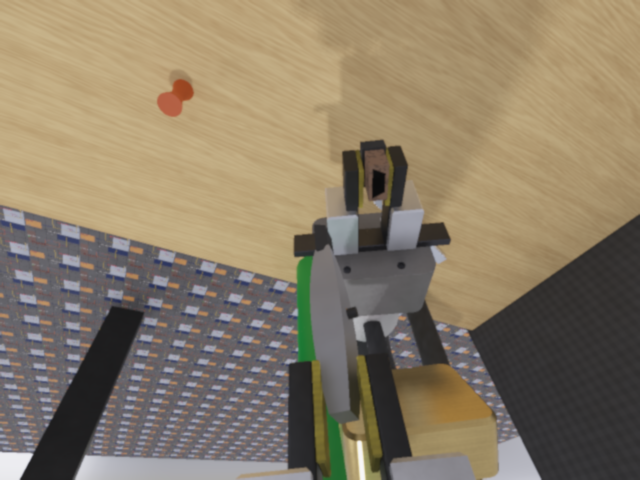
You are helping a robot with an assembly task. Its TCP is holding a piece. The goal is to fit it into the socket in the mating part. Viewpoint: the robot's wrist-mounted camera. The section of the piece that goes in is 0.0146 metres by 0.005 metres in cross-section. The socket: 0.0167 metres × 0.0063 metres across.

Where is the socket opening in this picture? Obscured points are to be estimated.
(378, 183)

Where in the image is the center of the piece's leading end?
(323, 232)

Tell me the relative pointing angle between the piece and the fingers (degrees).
0

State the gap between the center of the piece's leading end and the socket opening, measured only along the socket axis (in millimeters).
12.0

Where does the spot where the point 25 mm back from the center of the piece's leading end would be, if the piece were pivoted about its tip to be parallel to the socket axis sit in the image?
(325, 270)

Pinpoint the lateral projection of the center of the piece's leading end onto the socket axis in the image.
(383, 197)

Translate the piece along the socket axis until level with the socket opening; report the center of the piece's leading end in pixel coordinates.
(323, 218)

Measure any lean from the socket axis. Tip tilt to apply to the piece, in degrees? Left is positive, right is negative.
-2°

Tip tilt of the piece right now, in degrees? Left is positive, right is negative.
+2°

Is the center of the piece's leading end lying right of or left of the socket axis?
Left

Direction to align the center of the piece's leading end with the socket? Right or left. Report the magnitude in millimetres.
30.3 mm right

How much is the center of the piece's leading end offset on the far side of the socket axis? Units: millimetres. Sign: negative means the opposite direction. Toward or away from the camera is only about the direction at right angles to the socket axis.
14.6

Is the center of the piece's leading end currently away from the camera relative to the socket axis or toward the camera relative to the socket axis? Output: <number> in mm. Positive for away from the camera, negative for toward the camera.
14.6

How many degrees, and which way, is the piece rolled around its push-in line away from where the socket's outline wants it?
15° counterclockwise.

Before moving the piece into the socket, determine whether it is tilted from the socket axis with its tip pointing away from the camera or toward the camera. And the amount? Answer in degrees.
1° toward

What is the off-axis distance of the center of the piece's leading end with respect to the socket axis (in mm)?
33.6
